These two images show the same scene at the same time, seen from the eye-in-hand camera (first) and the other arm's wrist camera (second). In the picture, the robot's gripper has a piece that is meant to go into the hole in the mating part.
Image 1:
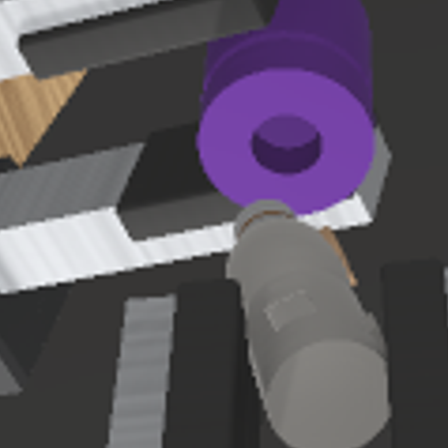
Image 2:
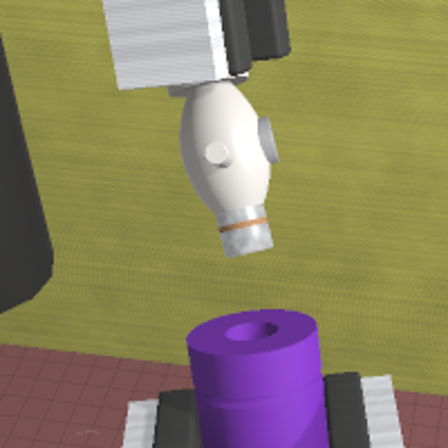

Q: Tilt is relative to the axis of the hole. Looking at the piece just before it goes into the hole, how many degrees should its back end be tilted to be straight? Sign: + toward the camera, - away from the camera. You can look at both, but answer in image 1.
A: -13°
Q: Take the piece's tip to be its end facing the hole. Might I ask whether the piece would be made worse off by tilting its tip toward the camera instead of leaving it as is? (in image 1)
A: No
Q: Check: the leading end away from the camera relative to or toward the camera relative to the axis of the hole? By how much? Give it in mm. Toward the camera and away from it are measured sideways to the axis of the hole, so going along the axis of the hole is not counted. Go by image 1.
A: 2.2 mm away
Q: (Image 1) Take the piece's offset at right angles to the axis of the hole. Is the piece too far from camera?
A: Yes
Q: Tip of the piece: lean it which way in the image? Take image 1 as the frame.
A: Right
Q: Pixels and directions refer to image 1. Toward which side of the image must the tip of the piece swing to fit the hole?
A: Right
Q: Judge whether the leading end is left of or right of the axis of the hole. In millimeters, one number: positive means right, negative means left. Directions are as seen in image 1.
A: -1.8
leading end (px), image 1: [265, 228]
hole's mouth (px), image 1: [286, 145]
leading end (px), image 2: [249, 252]
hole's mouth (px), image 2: [251, 331]
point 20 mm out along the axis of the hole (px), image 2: [233, 186]
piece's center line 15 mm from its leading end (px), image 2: [221, 138]
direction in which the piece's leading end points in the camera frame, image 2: [0.23, 0.97, 0.13]
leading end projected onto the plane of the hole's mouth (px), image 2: [260, 336]
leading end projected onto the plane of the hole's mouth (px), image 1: [268, 162]
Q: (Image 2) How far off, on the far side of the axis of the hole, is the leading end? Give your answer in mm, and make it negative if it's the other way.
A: -2.6
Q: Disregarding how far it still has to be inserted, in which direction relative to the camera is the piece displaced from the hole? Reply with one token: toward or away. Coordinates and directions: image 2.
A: toward
